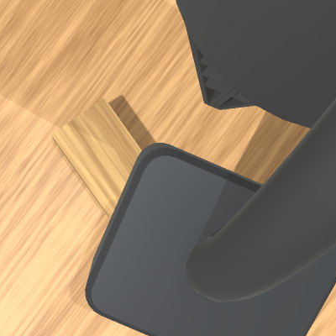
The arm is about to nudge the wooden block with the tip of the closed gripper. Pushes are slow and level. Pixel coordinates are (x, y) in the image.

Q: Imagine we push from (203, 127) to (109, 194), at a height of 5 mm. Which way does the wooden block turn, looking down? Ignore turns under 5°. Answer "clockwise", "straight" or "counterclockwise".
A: clockwise

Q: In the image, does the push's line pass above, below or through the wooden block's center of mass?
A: Below it

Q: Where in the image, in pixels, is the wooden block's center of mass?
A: (106, 159)

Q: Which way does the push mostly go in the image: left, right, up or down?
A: left
